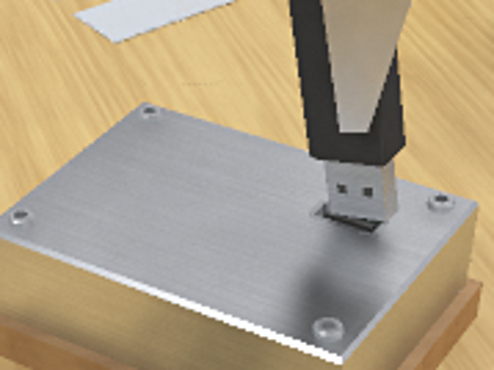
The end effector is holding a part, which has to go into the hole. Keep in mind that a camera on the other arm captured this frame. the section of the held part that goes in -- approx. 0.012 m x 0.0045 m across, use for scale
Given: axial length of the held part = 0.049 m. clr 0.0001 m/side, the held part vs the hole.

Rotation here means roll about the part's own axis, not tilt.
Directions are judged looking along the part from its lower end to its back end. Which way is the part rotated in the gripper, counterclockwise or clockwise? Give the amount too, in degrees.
Counterclockwise, 27°
